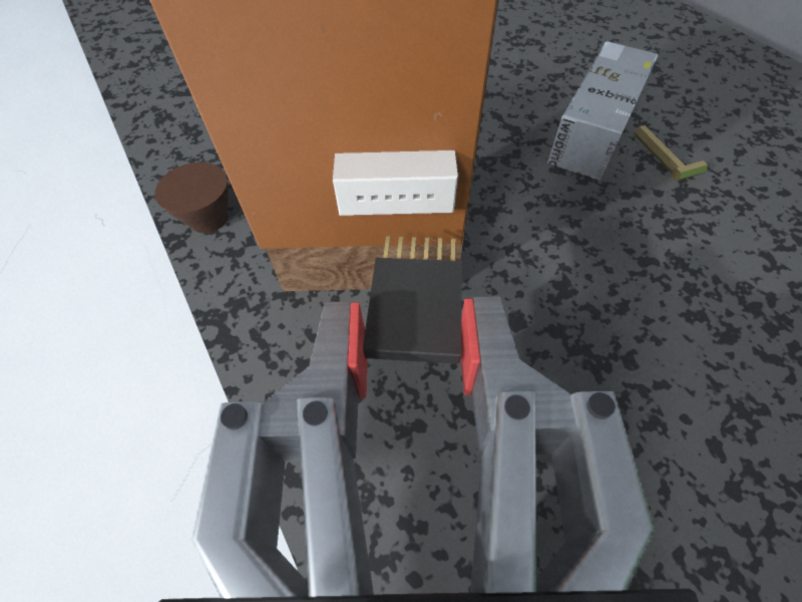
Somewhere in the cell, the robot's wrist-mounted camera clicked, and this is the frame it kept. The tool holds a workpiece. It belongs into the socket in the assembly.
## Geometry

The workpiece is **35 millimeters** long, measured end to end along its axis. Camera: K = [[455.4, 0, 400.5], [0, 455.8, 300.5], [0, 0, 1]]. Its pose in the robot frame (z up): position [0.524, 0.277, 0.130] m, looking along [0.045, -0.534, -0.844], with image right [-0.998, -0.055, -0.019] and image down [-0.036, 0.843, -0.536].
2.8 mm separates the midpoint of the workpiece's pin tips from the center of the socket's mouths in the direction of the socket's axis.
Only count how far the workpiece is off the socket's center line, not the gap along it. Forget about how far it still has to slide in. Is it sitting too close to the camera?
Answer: No

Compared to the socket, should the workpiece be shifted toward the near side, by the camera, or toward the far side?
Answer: Toward the near side, 12.6 mm.

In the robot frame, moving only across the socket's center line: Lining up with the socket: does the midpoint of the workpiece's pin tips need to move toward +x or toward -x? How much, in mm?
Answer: 6.2 mm +x

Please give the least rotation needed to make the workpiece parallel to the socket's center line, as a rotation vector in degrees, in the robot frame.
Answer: [-1, 0, 6]

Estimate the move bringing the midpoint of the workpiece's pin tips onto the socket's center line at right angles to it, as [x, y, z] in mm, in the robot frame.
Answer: [6.2, 0.4, 12.5]

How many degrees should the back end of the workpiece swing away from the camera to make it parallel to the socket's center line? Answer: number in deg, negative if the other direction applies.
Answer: 1

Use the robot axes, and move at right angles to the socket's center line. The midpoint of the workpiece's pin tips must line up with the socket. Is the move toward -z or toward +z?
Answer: +z

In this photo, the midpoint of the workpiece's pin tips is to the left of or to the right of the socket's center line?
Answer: Right

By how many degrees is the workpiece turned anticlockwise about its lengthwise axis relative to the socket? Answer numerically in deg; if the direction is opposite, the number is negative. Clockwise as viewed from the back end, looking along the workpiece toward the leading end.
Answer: 1

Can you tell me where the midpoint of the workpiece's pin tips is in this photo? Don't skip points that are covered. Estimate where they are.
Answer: (420, 238)

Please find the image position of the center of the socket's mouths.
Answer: (395, 197)

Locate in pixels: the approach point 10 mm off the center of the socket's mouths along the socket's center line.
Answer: (396, 228)

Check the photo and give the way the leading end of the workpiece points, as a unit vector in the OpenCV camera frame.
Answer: [0.08, -0.83, 0.55]

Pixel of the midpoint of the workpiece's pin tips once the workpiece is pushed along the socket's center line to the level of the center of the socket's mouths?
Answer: (420, 230)

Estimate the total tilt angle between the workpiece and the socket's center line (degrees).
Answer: 6
